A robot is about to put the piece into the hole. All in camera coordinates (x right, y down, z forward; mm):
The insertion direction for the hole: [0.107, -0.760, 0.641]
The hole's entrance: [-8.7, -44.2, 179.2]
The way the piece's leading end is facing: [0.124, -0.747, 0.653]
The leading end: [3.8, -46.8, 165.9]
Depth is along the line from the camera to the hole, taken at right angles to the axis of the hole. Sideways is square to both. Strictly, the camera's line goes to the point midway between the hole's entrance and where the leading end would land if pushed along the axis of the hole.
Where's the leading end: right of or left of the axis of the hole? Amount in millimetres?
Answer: 10.9 mm right
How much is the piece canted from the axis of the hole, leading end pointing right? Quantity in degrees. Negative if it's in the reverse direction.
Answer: 1
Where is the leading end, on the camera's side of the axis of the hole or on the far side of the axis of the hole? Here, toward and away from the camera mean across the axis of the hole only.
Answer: camera's side
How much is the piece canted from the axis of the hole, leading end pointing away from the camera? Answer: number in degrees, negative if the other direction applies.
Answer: 1
